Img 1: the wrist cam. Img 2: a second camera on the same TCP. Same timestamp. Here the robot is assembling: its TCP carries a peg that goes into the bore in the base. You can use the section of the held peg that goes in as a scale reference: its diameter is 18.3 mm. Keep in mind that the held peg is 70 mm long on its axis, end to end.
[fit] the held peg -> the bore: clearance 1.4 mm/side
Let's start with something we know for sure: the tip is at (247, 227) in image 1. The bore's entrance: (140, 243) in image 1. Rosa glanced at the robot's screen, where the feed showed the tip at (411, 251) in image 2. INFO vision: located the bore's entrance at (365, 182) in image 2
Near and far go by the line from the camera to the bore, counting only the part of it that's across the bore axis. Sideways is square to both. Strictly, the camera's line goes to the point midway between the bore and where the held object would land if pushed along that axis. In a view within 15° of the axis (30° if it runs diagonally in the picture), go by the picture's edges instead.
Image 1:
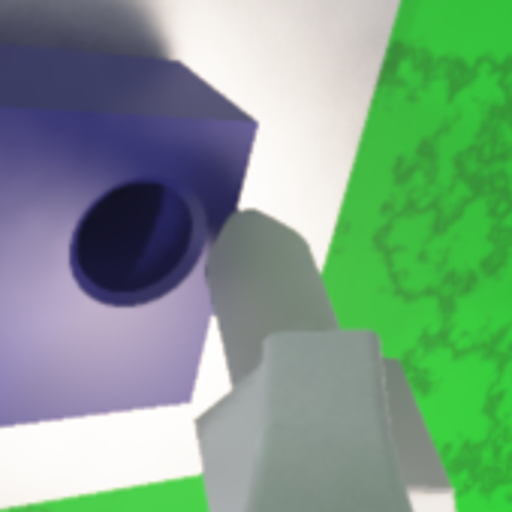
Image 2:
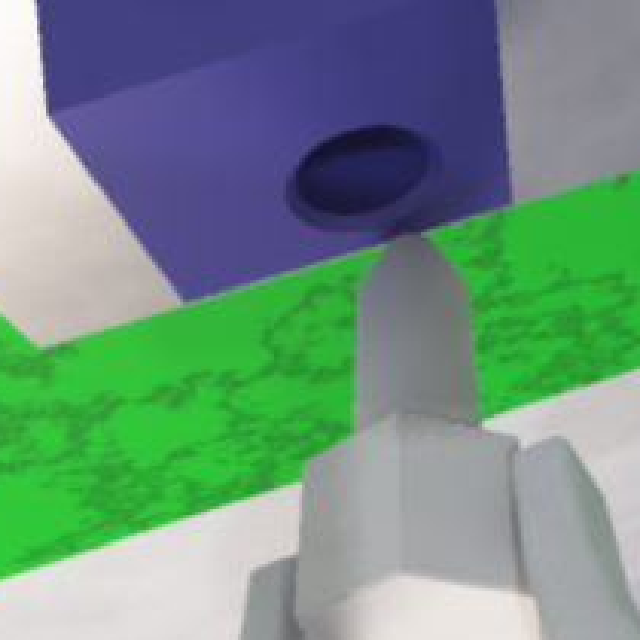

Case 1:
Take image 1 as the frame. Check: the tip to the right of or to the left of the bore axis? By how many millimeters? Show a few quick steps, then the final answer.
Tip at (247, 227), bore at (140, 243)
Gap along the axis ≈ 2.3 mm
Pushed straight in, it lands at (241, 221)
Its miss has a component of 88.8 px to the right
Scale that way ≈ 5.8 px/mm
Offset = 88.8 / 5.8 = 15.3 mm
=> 15.3 mm right
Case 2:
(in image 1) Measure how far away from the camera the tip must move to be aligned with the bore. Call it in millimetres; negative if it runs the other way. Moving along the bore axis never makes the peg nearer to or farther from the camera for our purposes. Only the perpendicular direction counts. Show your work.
Image 1: tip at (247, 227), bore at (140, 243)
Image 2: tip at (411, 251), bore at (365, 182)
Let g be the gap along the axis, d the offset away from image 1's camera, and s the offset to the right in image 1
s ≈ 15.3 mm
In image 1 it looks 9.7 mm out along the axis: 0.6 g + 0.8 d - 0.06 s = 9.7
In image 2 it looks 4.3 mm across the axis (right is positive): -0.64 d + 0.77 s = 4.3
Solving: g = 2.1 mm, d = 11.7 mm
=> -11.7
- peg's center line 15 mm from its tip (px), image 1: (263, 281)
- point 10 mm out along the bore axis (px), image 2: (380, 234)
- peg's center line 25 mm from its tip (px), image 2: (415, 362)
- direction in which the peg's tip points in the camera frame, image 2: [-0.01, -0.75, 0.66]
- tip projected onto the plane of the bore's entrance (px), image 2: (408, 240)
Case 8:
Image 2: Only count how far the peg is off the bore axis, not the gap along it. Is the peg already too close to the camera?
No
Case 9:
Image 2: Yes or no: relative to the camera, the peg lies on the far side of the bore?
Yes
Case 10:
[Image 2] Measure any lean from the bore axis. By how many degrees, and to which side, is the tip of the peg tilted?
10° to the right
